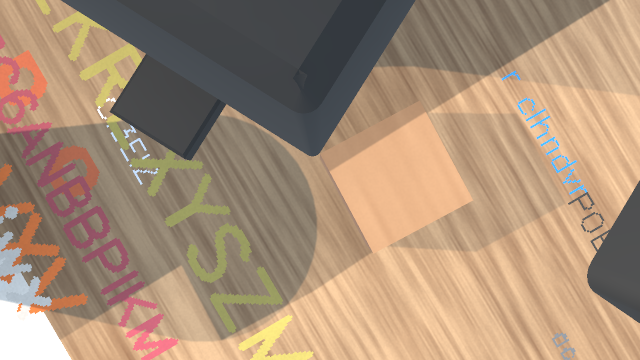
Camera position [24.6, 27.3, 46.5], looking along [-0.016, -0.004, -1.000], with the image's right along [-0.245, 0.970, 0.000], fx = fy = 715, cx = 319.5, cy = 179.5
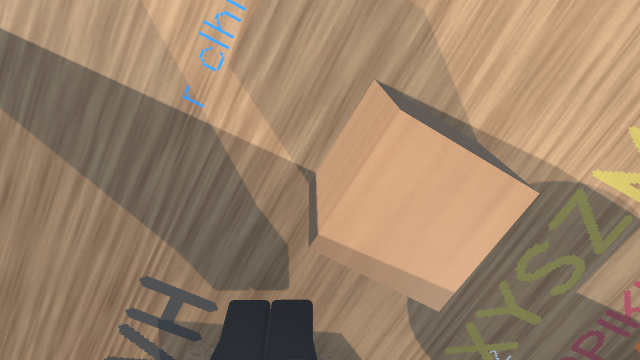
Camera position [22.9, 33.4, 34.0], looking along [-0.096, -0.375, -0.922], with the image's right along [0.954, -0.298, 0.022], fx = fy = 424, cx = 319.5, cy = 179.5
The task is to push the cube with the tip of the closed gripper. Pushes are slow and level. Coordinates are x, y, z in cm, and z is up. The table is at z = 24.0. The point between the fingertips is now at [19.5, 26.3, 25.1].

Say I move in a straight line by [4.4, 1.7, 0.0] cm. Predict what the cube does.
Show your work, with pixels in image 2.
The push goes from [271, 322] to [419, 224].
In image 2, it goes mostly right.
The center of mass is at [404, 187]. Projected to the push's height, it's at [400, 180].
The push's line passes below the center of mass.
Pushing right, below the center of mass, turns it counterclockwise.
Answer: It slides, and turns counterclockwise by about 30° (seen from above).
